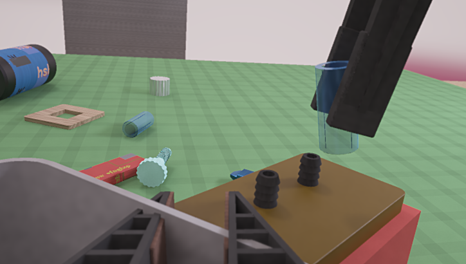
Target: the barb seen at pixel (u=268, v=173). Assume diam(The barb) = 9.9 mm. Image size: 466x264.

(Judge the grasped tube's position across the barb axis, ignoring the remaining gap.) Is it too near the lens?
No
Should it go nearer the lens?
Yes
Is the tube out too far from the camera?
Yes
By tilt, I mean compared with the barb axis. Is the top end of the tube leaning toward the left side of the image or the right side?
Left side
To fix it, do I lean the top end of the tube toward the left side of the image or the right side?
Right side
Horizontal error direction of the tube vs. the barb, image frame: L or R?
R
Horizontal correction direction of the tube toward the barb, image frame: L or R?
L
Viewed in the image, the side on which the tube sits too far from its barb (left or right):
Right
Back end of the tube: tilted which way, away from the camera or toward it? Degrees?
Toward the camera, 3°
